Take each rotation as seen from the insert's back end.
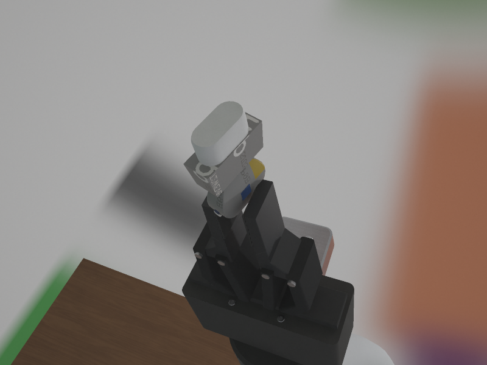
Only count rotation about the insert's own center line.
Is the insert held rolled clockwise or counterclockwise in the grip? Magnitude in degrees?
Counterclockwise, 17°
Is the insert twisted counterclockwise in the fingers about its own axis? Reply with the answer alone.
Yes
